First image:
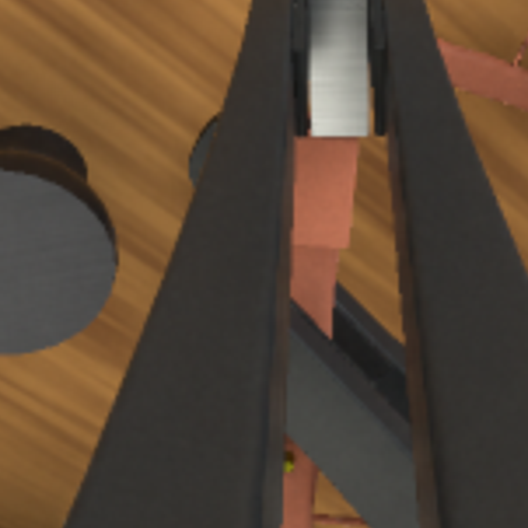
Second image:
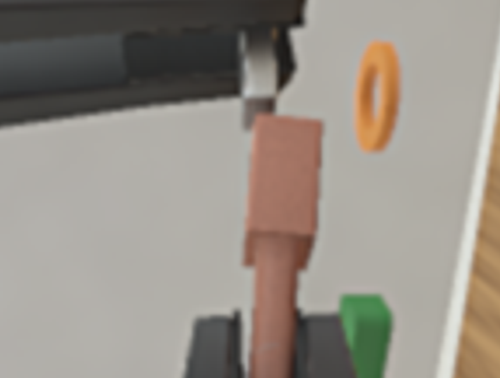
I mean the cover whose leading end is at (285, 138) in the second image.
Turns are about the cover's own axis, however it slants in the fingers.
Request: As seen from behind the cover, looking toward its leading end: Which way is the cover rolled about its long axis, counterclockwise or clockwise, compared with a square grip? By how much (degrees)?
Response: 4.9° clockwise
